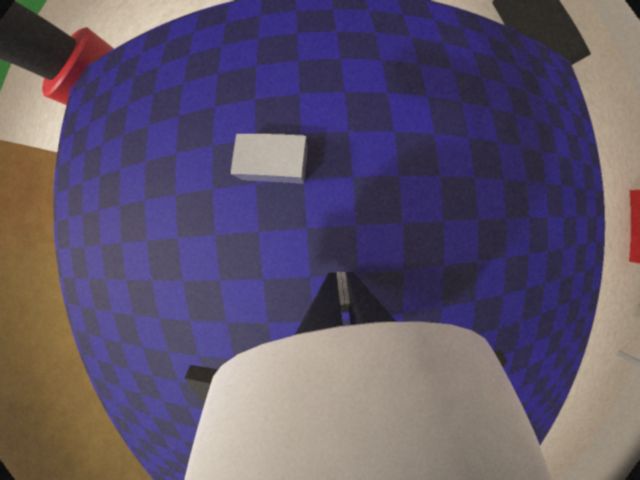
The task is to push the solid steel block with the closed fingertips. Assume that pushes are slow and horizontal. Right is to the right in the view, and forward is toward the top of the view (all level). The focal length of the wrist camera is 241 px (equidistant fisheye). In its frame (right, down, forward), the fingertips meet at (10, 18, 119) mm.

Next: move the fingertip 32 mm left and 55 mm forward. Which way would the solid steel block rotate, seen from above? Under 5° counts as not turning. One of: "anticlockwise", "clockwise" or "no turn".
anticlockwise
